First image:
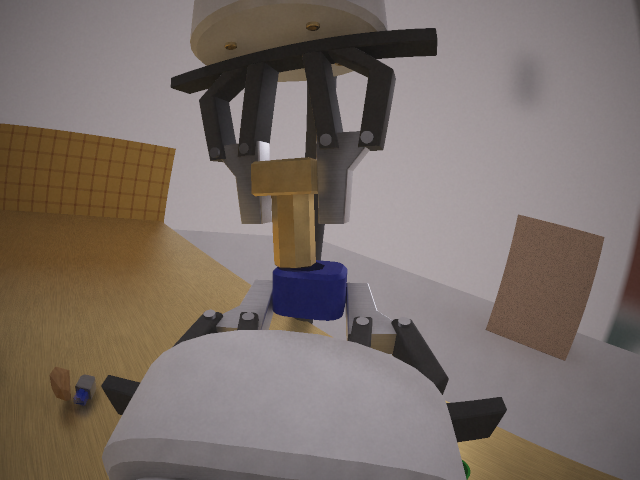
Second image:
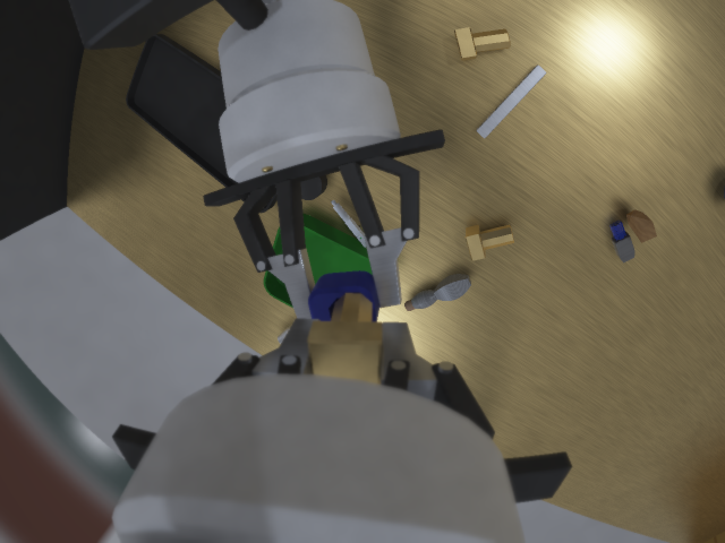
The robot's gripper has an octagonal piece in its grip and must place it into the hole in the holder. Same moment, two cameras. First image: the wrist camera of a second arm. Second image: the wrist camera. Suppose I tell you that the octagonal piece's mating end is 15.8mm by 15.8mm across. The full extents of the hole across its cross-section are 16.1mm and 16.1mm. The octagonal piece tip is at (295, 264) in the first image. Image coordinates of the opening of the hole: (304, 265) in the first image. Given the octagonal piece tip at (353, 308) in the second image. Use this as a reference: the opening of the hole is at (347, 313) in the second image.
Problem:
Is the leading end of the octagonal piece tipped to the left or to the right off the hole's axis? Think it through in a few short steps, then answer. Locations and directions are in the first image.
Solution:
Leading end at (295, 264)
30 mm back along its center line: (292, 191)
If it were straight, that would be at (297, 191)
The difference has a component of 5.3 px to the left
At about 2.51 px/mm, that's 5.3 / 2.51 = 2.1 mm
Its back end leans asin(2.1 / 30) = 4° that way, so its leading end points to the right
=> right
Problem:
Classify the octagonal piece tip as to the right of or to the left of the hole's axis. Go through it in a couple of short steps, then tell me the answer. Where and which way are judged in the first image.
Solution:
Leading end at (295, 264), hole at (304, 265)
Gap along the axis ≈ 0.7 mm
Pushed straight in, it lands at (295, 266)
Its miss has a component of 9.4 px to the left
Scale that way ≈ 2.41 px/mm
Offset = 9.4 / 2.41 = 3.9 mm
=> left
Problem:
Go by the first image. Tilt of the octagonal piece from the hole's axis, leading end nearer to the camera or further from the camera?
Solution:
nearer
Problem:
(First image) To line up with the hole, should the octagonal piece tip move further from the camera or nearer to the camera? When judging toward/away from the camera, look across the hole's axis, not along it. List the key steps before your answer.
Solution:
The first image: leading end at (295, 264), hole at (304, 265)
The second image: leading end at (353, 308), hole at (347, 313)
Let g be the gap along the axis, d the offset away from the first image's camera, and s the offset to the right in the first image
s ≈ -3.9 mm
In the first image it looks 0.2 mm out along the axis: 0.97 g + 0.26 d = 0.2
In the second image it looks 2.0 mm across the axis (right is positive): 0.61 d - 0.8 s = 2.0
Solving: g = 0.7 mm, d = -1.8 mm
=> further
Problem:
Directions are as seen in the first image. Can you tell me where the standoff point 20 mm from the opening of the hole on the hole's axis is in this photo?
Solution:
(306, 217)
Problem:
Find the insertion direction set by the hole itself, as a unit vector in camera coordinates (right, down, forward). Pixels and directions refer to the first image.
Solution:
[-0.04, 0.98, 0.18]
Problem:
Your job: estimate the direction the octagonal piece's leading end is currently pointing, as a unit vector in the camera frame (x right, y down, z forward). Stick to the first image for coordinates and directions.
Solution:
[0.03, 0.99, 0.14]
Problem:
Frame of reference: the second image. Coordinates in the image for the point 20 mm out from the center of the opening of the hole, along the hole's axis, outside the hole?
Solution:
(339, 338)
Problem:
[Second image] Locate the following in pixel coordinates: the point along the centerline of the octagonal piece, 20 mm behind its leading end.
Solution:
(350, 334)
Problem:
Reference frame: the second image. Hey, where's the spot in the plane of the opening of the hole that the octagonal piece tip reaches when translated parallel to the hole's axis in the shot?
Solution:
(354, 307)
